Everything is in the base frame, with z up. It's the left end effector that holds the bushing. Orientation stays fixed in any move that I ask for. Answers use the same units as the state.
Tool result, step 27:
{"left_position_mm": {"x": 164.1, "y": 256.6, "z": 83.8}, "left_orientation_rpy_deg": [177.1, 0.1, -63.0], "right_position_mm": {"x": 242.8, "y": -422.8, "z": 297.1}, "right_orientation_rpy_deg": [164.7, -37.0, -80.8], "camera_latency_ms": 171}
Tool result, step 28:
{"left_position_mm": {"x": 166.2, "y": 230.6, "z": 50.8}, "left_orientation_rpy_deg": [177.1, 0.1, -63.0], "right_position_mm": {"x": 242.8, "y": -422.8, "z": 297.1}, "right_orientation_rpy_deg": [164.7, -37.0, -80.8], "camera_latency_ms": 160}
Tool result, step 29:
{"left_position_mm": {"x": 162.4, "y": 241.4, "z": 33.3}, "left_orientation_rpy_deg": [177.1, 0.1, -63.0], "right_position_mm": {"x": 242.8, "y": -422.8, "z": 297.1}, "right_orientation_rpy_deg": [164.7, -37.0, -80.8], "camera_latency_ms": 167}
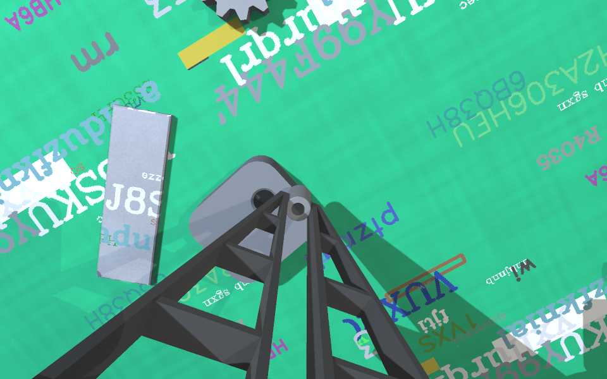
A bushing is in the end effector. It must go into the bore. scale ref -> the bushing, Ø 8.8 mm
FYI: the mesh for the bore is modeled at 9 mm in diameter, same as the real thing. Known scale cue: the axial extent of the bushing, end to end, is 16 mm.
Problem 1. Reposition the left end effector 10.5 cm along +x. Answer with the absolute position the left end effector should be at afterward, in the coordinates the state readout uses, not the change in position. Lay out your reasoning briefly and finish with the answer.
Now at {"x": 162.4, "y": 241.4, "z": 33.3}
Move by {"x": 105.0, "y": 0.0, "z": 0.0}
x: 162.4 + 105.0 = 267.4
y: 241.4 + 0.0 = 241.4
z: 33.3 + 0.0 = 33.3
Final answer: {"x": 267.4, "y": 241.4, "z": 33.3}
